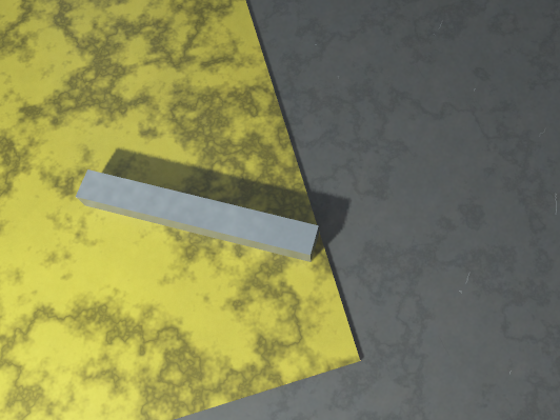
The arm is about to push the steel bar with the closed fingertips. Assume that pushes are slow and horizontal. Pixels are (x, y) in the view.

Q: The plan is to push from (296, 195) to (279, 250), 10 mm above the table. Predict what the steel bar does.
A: It slides, and turns clockwise by about 20° (seen from above).
